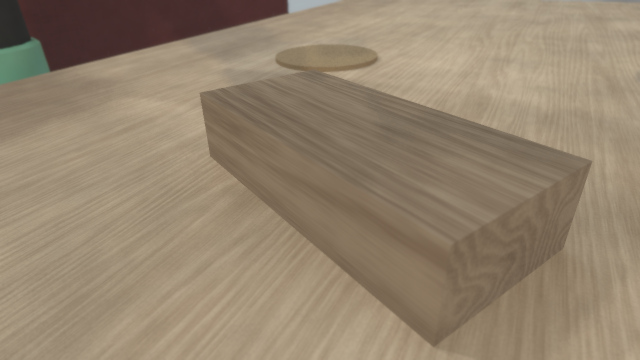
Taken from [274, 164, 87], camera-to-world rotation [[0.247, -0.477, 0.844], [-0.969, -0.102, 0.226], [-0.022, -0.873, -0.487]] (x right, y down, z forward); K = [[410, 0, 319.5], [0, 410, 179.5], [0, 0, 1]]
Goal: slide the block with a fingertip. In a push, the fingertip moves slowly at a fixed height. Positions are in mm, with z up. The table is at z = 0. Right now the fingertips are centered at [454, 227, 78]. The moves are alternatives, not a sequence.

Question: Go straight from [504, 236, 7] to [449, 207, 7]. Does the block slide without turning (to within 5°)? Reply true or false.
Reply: true

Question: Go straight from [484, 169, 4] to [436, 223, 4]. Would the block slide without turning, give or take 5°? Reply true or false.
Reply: false

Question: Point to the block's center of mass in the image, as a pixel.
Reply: [352, 158]

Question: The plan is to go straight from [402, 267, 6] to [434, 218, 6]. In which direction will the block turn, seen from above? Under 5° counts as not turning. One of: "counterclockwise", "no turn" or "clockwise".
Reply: clockwise

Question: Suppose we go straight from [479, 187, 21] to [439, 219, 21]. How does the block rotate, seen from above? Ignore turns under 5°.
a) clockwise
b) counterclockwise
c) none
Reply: b

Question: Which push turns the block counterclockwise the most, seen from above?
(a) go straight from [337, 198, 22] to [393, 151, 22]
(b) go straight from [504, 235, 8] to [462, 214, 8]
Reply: (a)

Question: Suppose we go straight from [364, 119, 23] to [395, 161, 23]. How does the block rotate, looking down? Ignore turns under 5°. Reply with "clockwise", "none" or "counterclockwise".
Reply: none

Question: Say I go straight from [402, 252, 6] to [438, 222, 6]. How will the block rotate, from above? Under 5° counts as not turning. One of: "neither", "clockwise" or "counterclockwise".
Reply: clockwise

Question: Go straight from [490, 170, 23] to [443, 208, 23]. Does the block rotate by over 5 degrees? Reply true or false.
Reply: true

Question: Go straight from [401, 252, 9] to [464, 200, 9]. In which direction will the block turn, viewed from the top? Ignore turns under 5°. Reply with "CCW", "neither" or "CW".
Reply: CW
